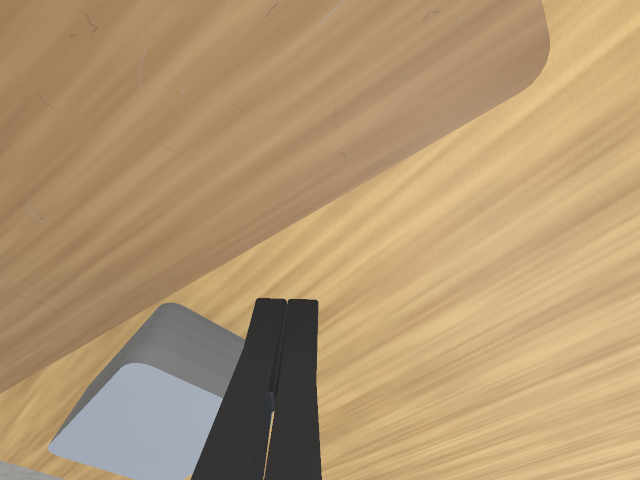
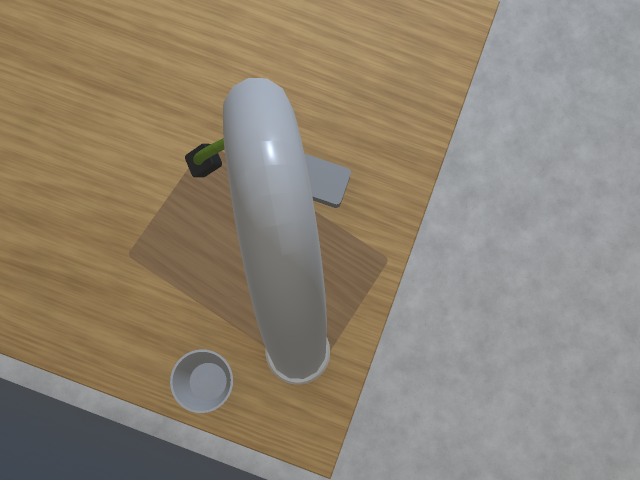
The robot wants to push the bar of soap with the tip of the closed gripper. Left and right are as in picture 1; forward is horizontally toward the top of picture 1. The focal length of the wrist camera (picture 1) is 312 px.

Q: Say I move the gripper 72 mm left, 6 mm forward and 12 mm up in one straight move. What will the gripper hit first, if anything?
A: Nothing

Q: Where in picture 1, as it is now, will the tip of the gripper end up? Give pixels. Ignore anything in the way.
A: [25, 321]
